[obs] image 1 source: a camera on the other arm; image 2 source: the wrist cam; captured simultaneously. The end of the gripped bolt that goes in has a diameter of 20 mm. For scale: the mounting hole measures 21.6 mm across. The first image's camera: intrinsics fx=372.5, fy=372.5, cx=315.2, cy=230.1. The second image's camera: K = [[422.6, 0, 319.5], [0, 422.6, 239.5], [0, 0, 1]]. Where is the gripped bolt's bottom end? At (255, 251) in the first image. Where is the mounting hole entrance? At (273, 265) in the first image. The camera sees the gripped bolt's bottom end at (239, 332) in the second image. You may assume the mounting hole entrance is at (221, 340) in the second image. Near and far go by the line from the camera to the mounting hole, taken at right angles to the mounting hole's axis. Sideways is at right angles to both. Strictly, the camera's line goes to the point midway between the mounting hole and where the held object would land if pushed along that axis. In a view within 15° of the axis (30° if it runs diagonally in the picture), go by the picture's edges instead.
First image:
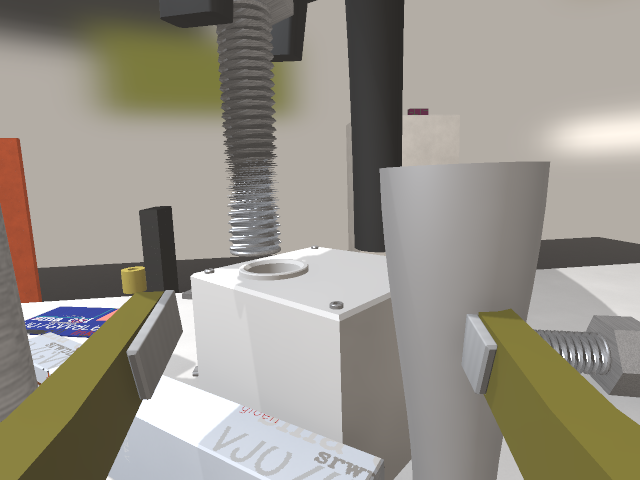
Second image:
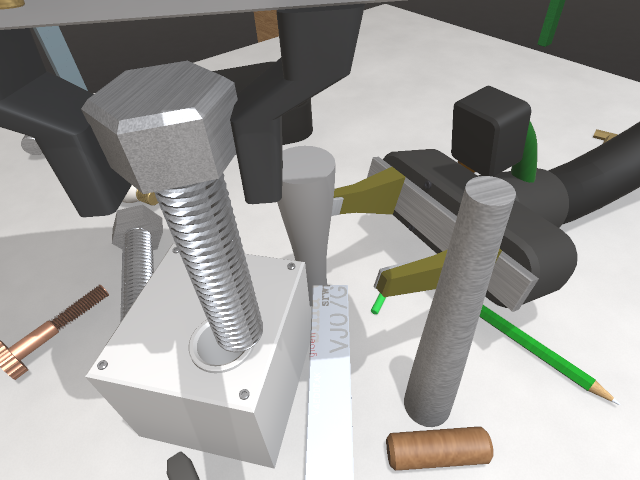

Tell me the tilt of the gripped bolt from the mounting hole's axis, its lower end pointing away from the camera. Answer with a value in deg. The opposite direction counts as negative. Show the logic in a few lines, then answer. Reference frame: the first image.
Lower end at (255, 251)
50 mm back along its center line: (248, 116)
If it were straight, that would be at (248, 116)
The difference has a component of 0.1 px further from the camera
At about 0.48 px/mm, that's 0.1 / 0.48 = 0.2 mm
Its top leans asin(0.2 / 50) = 0° that way
=> 0

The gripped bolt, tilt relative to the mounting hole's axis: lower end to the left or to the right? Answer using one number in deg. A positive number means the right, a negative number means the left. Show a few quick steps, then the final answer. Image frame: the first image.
Lower end at (255, 251)
50 mm back along its center line: (248, 116)
If it were straight, that would be at (248, 116)
The difference has a component of 0.5 px to the right
At about 2.8 px/mm, that's 0.5 / 2.8 = 0.2 mm
Its top leans asin(0.2 / 50) = 0° that way
=> 0

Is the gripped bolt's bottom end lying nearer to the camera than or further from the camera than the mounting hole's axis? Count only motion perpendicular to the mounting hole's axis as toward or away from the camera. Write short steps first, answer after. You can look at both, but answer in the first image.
The first image: lower end at (255, 251), mounting hole at (273, 265)
The second image: lower end at (239, 332), mounting hole at (221, 340)
Let g be the gap along the axis, d the offset away from the first image's camera, and s the offset to the right in the first image
s ≈ -6.7 mm
In the first image it looks 5.7 mm out along the axis: 0.97 g + 0.22 d + 0.01 s = 5.7
In the second image it looks 7.8 mm across the axis (right is positive): -0.98 d - 0.2 s = 7.8
Solving: g = 7.4 mm, d = -6.6 mm
=> nearer

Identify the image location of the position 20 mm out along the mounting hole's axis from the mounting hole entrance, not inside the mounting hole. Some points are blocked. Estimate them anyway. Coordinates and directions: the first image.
(271, 216)

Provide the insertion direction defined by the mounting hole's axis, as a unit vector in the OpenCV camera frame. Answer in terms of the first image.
[0.03, 0.99, 0.14]

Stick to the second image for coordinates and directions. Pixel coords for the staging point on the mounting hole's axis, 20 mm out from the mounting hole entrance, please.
(210, 312)

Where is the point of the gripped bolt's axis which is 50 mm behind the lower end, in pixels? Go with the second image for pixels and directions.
(211, 247)

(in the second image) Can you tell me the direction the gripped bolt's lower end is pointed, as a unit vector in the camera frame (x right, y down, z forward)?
[0.06, 0.71, 0.70]

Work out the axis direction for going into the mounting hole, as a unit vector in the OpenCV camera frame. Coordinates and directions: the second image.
[0.05, 0.71, 0.70]

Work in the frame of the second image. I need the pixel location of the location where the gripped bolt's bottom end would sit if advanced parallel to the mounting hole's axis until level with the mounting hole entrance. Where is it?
(243, 341)

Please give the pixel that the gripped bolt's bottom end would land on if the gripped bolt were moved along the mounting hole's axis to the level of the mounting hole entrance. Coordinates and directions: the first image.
(257, 270)
